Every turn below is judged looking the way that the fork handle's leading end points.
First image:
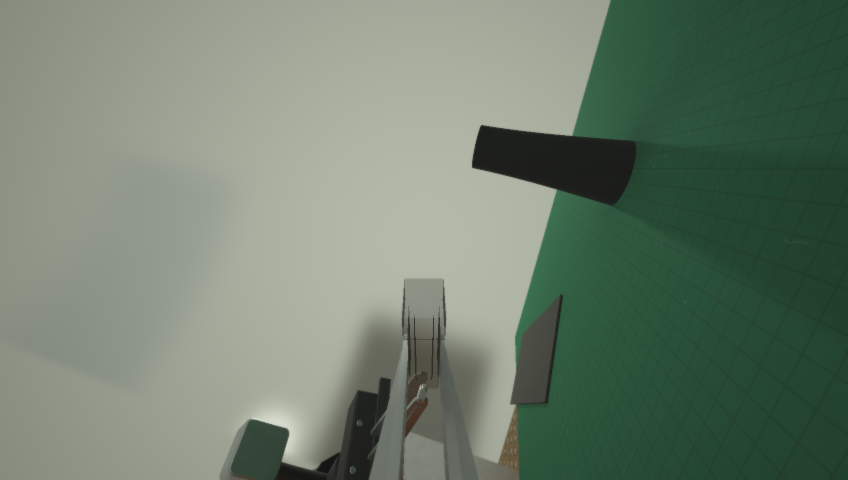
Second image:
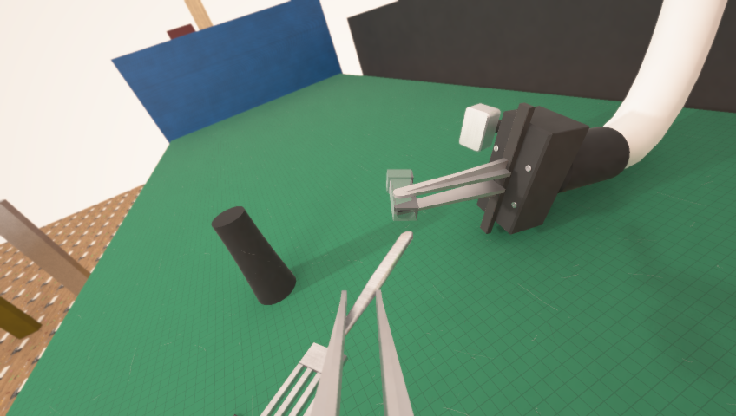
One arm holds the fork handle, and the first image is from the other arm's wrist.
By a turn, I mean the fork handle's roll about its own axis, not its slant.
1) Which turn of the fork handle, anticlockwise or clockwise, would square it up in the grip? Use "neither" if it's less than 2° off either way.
Clockwise
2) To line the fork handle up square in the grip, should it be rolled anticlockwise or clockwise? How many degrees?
17° clockwise
